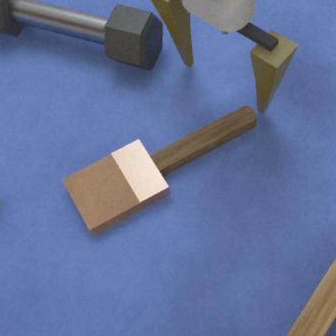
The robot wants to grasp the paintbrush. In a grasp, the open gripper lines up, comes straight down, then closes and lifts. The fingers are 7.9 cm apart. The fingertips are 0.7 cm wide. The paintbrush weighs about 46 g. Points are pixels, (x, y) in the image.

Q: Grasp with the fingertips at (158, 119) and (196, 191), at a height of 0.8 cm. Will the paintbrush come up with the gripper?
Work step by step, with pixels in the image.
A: Way in: clear.
The fingers overlap it by 0.4 cm from their tips.
Width at the pads: 1.7 cm
Once gripped, the pads press on it head-on.
Weight: about 46 g
Center of mass: (149, 169), 2.6 cm horizontally from the middle of where it's gripped
The pads can hold that.
Answer: Yes.
